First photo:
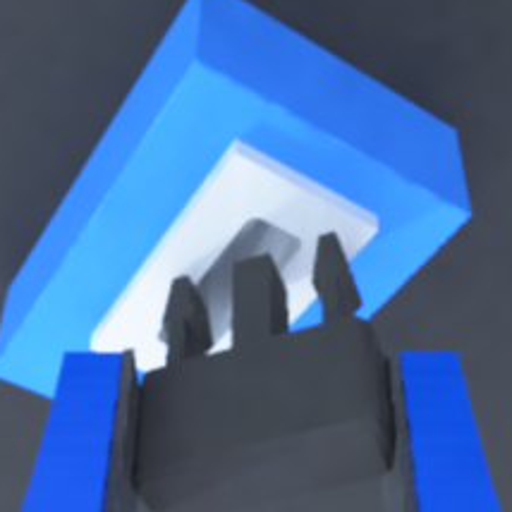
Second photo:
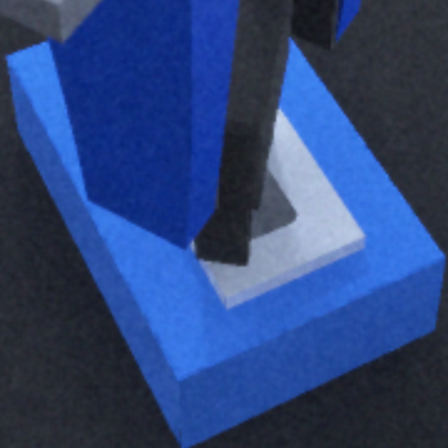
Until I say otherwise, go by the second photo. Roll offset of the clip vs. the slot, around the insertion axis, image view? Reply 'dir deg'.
cw 37

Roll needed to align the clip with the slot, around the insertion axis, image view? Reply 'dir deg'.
ccw 37

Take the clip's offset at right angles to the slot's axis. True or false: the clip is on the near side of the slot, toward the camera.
True

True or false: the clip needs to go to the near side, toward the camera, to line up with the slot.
False

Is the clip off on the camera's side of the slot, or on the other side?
the camera's side

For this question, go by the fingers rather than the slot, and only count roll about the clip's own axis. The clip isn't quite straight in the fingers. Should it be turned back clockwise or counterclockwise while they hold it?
It should be turned back clockwise, 21 degrees.

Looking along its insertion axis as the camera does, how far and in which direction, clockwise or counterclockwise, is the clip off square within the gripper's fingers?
It's 21° counterclockwise off square in the fingers.
